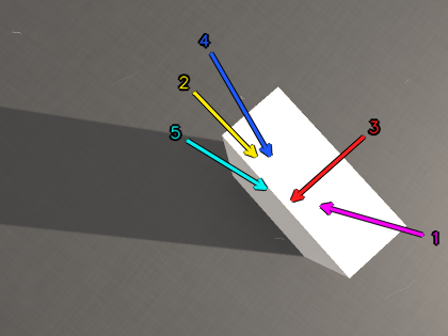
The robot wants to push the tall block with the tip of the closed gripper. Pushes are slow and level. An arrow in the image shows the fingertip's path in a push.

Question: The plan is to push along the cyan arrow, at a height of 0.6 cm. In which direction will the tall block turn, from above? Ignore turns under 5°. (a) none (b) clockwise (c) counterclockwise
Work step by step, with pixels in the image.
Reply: The push goes from [187, 140] to [264, 188].
In the image, it goes mostly right.
The center of mass is at [294, 193]. Projected to the push's height, it's at [285, 200].
The push's line passes through the center of mass.
Pushing right, through the center of mass, slides it with almost no turn.
Answer: a
